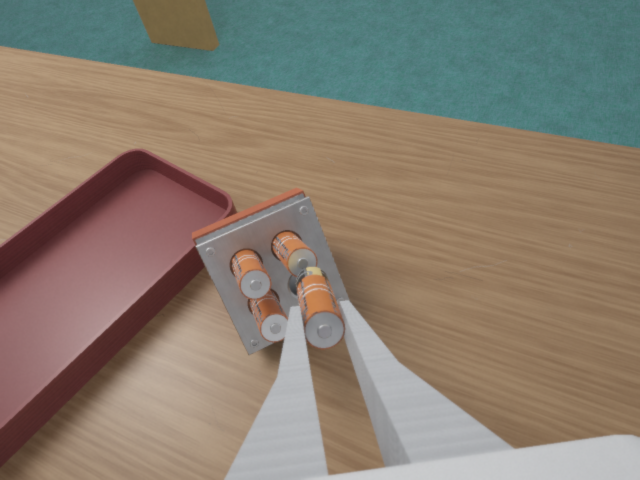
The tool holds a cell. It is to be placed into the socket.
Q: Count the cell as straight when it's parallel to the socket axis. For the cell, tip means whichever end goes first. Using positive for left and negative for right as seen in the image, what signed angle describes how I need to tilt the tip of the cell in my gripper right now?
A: 9°
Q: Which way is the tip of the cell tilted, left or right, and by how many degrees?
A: Right, 9 degrees
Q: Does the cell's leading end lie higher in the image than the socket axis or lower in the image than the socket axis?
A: higher
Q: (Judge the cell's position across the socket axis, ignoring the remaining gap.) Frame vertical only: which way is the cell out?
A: Toward the top
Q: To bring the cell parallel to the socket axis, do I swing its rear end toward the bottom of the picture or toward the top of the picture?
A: up
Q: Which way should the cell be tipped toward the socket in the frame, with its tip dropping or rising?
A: dropping
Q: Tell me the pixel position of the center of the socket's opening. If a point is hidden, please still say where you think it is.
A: (303, 284)
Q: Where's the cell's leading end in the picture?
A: (312, 282)
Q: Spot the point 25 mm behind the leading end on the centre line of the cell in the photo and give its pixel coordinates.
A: (317, 303)
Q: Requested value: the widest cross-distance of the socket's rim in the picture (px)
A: 28
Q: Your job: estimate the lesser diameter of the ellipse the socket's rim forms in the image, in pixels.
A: 26
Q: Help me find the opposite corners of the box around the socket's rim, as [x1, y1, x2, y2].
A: [289, 270, 316, 297]
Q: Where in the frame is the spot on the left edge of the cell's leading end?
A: (295, 282)
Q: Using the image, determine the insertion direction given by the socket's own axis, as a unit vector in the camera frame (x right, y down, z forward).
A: [-0.26, -0.20, 0.94]
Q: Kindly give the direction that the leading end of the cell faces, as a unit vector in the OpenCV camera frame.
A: [-0.10, -0.24, 0.97]
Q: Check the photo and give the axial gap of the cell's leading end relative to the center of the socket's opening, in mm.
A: 43.5
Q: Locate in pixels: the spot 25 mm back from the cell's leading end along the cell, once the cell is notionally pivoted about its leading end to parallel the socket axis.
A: (327, 300)
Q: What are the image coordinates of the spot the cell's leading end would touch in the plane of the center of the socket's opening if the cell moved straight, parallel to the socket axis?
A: (291, 258)
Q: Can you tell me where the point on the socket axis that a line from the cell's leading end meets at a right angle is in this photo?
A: (325, 312)
